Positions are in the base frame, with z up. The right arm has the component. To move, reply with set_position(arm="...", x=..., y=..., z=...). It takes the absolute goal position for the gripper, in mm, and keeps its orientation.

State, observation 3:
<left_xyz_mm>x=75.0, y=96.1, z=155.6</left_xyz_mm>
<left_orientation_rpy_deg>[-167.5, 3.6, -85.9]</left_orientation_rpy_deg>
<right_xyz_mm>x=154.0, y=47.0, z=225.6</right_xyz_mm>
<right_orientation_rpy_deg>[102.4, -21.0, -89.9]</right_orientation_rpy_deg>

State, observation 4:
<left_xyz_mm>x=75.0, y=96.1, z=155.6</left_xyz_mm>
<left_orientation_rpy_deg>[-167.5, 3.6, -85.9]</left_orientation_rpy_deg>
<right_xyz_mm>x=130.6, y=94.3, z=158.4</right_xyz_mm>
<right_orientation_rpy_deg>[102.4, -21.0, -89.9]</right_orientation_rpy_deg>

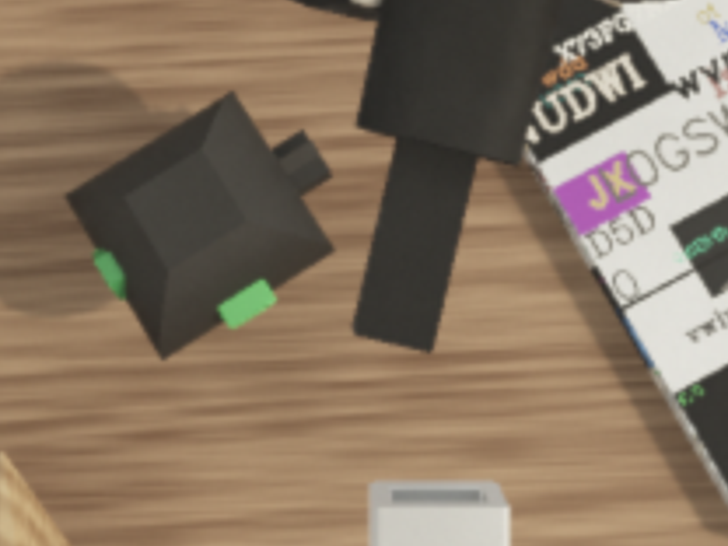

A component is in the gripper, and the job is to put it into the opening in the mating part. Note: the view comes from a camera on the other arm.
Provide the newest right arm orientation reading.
[102.4, -21.0, -89.9]
